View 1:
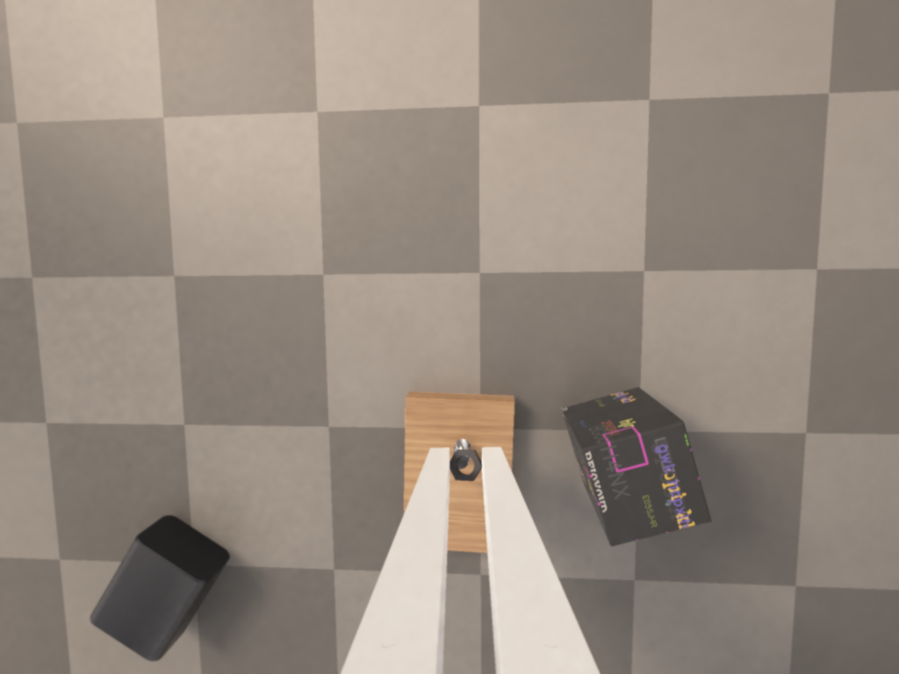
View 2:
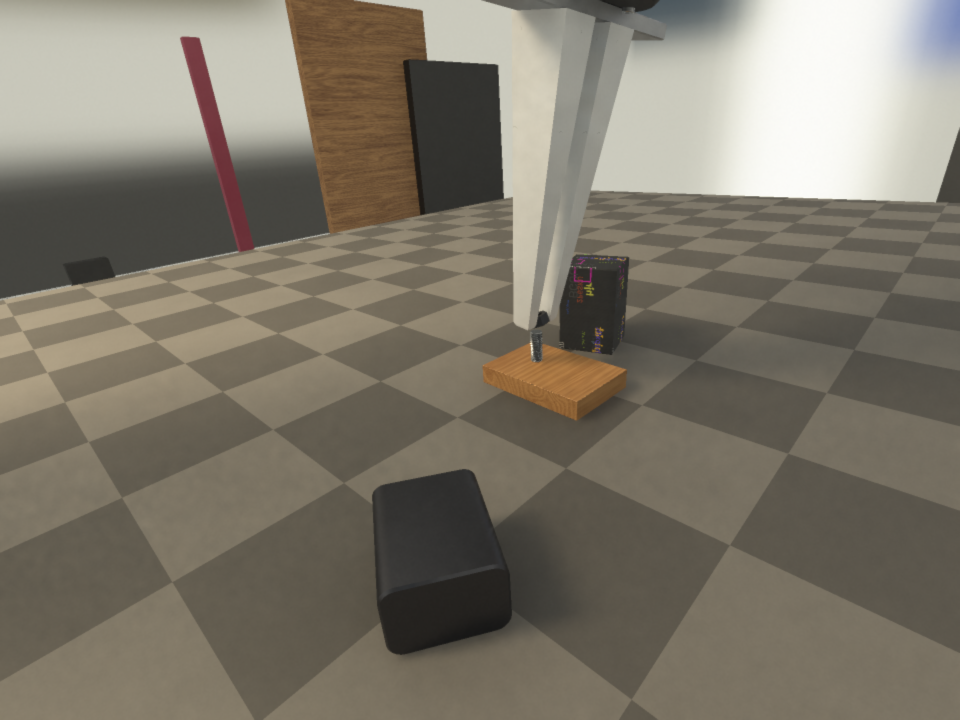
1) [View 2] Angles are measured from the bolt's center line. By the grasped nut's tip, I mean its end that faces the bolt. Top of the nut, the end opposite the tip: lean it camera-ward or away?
Camera-ward
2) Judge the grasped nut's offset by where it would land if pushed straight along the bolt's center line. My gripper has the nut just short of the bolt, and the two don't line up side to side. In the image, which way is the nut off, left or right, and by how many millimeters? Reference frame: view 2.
Right, 1.6 mm
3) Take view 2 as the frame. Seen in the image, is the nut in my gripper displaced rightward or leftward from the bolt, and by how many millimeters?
Rightward, 1.6 mm
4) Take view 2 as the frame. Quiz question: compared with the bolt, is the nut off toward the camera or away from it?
Away from it
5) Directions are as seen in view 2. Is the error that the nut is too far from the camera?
Yes
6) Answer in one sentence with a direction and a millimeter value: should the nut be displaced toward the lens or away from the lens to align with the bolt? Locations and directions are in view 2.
It should be displaced 1.9 mm toward the lens.
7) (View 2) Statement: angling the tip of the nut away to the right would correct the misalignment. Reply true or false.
false
